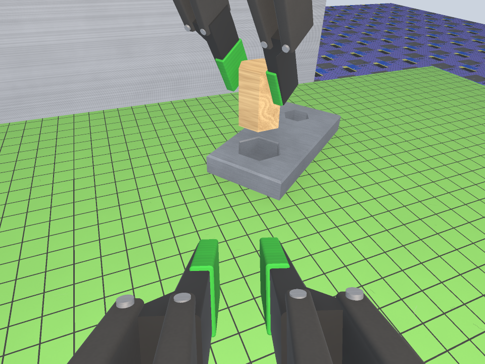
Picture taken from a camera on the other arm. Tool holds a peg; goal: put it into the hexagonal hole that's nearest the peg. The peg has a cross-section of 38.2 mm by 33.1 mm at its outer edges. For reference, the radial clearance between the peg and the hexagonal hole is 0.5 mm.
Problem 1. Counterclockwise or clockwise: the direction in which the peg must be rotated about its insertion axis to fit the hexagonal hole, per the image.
counterclockwise
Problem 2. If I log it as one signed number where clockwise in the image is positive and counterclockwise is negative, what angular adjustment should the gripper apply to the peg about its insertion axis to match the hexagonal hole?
-4°
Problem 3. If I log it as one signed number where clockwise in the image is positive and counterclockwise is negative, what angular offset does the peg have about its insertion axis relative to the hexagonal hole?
4°
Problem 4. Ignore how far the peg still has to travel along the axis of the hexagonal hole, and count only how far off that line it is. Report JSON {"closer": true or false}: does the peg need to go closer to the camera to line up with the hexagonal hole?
{"closer": true}
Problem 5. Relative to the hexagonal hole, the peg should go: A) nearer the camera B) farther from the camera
A
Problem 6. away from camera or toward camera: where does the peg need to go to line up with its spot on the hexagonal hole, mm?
toward camera, 8 mm
